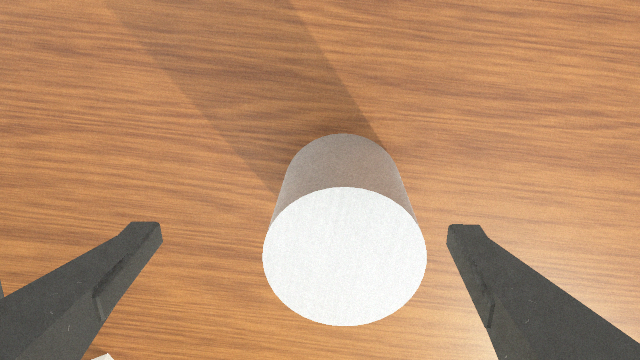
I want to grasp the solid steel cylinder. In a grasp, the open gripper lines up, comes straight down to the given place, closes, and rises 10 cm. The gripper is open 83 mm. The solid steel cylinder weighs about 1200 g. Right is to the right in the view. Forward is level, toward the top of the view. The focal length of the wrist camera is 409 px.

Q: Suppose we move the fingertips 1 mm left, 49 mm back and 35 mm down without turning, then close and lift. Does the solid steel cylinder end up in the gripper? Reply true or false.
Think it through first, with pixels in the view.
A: Open fingertips: [210, 292] and [409, 295]
Their height above the table: 44 mm
Way in: clear.
The fingers overlap it by 18 mm from their tips.
They only catch its edge, so the first finger pushes it aside.
Answer: false
